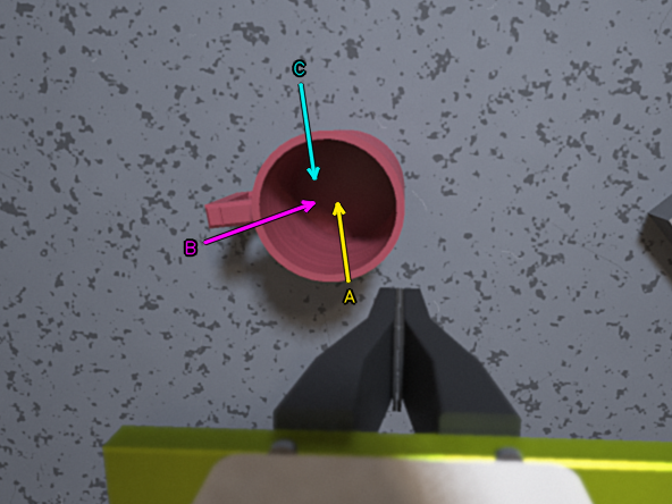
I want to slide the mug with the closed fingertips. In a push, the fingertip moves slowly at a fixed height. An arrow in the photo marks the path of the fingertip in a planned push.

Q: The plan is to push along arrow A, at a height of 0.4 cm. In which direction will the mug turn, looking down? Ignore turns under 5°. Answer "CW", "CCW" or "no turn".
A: no turn
